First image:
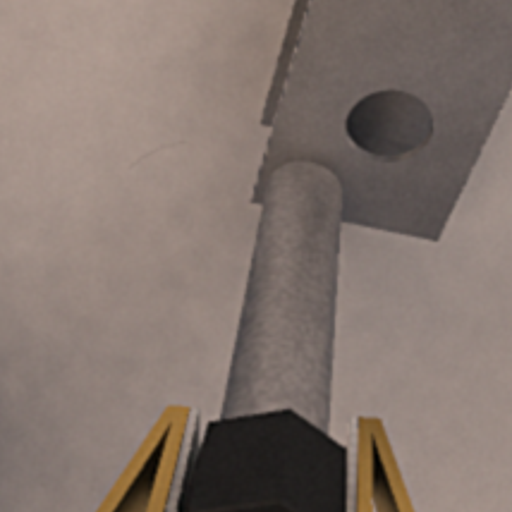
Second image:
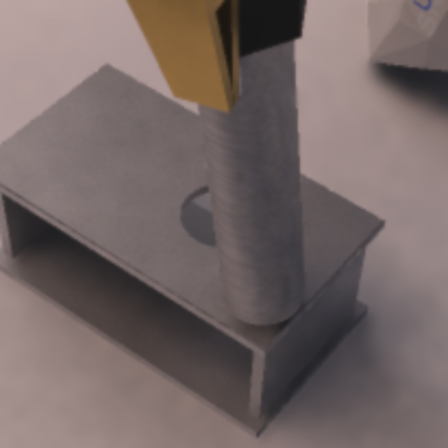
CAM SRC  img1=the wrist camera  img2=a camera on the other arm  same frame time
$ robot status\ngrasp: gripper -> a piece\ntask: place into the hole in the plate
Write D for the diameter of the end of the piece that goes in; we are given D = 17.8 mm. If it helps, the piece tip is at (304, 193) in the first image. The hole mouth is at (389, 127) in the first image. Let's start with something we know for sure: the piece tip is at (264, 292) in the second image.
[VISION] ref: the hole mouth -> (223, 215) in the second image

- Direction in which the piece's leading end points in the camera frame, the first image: [-0.02, -0.53, 0.85]
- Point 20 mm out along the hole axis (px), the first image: (394, 183)
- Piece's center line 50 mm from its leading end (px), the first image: (284, 345)

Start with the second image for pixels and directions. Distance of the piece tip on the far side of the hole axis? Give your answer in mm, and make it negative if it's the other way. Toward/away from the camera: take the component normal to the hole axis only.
-24

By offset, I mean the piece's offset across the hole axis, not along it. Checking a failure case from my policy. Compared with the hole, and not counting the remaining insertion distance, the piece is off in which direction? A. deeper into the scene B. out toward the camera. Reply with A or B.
B
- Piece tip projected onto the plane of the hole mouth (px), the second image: (264, 299)
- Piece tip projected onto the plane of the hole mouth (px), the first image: (304, 187)

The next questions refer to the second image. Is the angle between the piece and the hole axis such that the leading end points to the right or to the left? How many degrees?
Right, 6°
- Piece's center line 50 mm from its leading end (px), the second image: (249, 123)
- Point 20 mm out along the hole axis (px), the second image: (225, 153)
